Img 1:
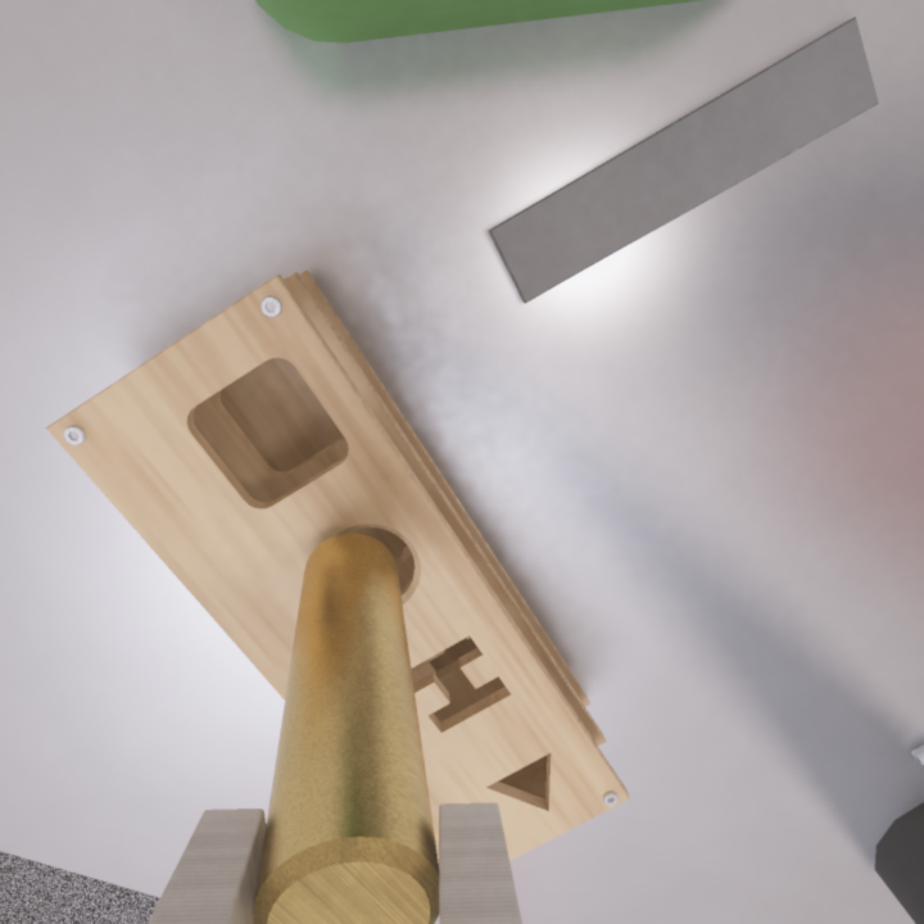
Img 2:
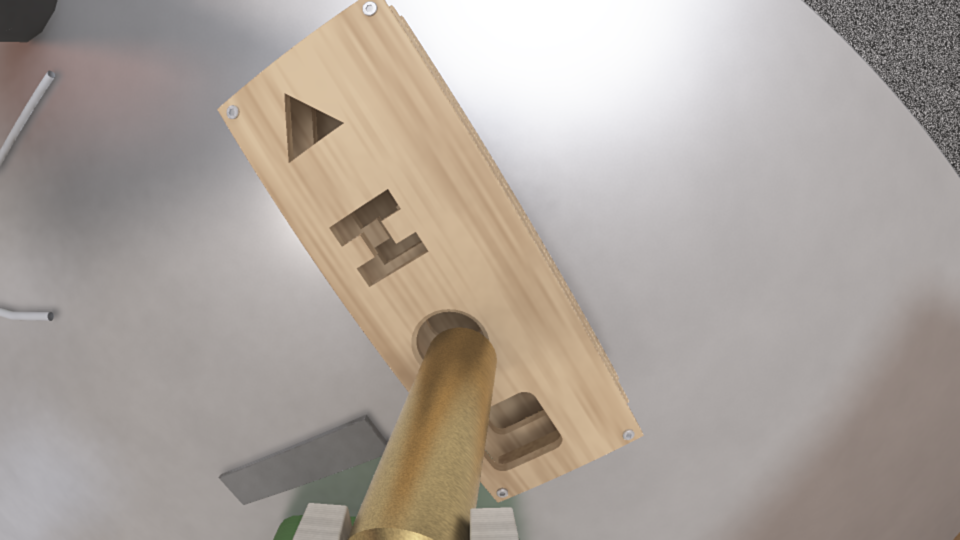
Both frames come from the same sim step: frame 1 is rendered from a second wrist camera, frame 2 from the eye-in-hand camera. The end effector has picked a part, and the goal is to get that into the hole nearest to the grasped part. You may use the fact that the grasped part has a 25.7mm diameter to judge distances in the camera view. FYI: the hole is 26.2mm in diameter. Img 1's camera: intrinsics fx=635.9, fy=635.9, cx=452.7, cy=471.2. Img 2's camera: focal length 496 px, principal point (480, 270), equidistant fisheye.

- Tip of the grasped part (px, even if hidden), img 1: (351, 572)
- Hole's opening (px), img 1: (369, 571)
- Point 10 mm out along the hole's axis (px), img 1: (367, 588)
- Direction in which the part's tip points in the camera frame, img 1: [-0.15, -0.33, 0.93]
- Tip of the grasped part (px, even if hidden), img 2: (462, 357)
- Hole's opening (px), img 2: (450, 345)
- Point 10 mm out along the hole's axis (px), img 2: (448, 358)
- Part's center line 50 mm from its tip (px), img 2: (439, 438)
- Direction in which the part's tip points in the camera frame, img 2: [0.10, -0.30, 0.95]
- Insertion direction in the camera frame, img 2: [0.02, -0.31, 0.95]
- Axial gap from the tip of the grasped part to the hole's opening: 4.8 mm
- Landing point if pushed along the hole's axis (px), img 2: (463, 351)
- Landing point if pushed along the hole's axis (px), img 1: (352, 564)
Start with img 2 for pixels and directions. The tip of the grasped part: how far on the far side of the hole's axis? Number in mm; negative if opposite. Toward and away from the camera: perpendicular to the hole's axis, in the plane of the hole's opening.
1.6
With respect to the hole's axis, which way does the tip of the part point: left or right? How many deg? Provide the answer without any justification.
Right, 4°
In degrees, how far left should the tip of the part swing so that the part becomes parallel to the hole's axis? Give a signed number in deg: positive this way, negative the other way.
4
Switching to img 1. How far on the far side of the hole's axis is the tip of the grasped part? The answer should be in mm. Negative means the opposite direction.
-1.5
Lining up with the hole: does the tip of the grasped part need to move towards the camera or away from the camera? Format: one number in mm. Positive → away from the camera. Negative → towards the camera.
1.5
